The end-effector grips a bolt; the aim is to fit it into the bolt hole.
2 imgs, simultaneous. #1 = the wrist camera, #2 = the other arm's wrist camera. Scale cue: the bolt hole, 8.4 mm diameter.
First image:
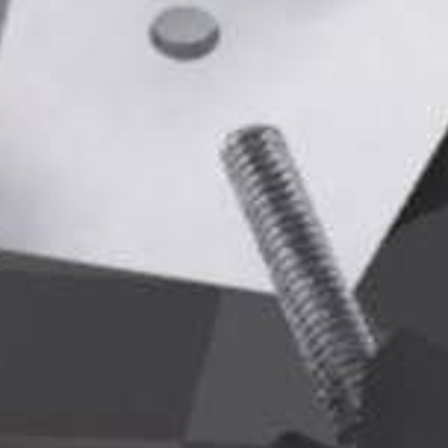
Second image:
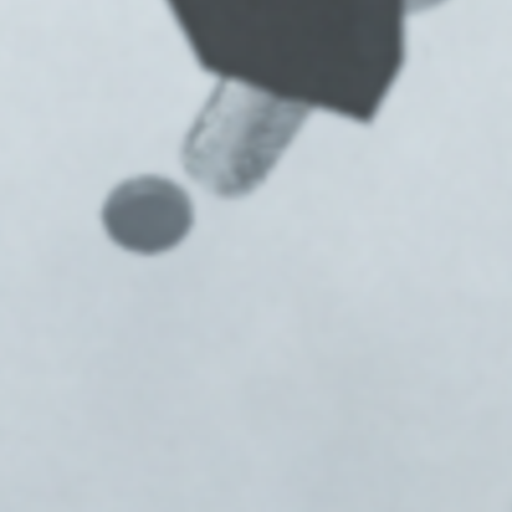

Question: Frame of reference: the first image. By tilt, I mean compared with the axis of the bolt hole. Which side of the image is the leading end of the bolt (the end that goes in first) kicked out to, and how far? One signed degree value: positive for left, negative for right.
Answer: 15°
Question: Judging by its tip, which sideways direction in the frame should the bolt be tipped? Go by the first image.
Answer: Right
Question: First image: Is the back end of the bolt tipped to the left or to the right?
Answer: right
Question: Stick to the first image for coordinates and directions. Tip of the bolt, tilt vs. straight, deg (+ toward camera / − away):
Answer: 11°
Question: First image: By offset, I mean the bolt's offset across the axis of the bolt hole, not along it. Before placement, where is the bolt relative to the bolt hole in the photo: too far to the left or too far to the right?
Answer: It's too far to the right.
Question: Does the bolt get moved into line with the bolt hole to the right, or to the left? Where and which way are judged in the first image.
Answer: left
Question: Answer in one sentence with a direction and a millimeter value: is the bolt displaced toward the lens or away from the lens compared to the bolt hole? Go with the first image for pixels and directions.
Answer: It is displaced 4 mm away from the lens.
